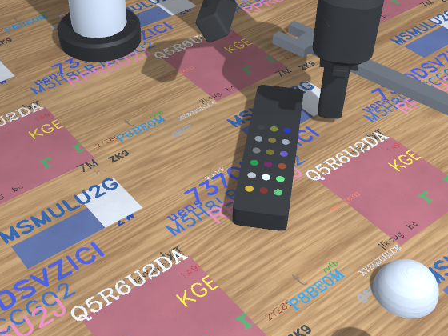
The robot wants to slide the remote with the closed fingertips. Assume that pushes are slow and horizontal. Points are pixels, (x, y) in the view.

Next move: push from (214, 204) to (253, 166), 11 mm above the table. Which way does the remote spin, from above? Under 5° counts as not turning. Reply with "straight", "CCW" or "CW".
CCW
